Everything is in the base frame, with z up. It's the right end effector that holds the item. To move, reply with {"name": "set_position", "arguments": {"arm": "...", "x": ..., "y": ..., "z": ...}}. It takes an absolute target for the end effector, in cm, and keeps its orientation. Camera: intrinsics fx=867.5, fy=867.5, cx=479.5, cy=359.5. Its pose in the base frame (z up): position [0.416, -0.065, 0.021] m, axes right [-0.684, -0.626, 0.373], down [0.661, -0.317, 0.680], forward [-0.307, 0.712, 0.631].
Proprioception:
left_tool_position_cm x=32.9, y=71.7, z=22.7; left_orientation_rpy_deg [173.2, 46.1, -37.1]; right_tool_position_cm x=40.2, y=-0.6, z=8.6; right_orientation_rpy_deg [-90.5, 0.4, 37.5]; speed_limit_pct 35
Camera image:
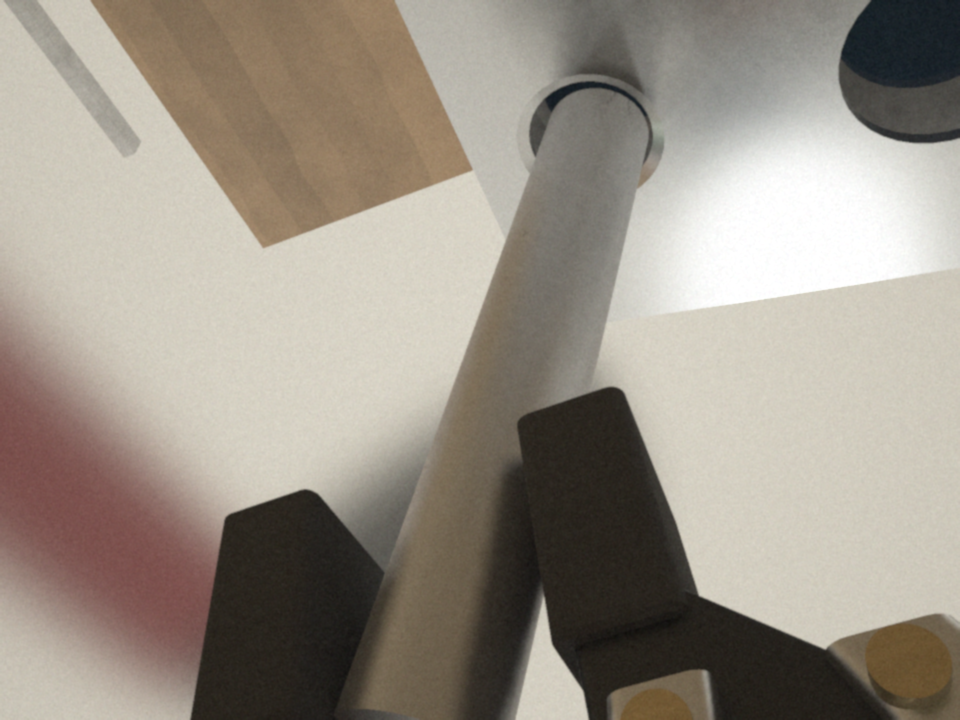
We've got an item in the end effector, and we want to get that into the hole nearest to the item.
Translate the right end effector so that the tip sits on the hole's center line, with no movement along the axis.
{"name": "set_position", "arguments": {"arm": "right", "x": 40.3, "y": -0.4, "z": 8.9}}
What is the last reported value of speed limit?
35%
